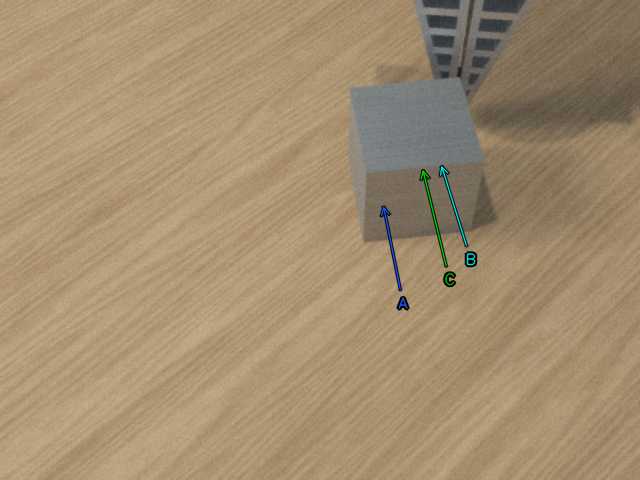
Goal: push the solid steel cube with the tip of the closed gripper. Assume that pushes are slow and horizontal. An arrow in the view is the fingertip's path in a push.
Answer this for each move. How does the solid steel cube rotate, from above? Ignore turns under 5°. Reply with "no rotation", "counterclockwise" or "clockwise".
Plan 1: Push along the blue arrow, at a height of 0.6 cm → clockwise
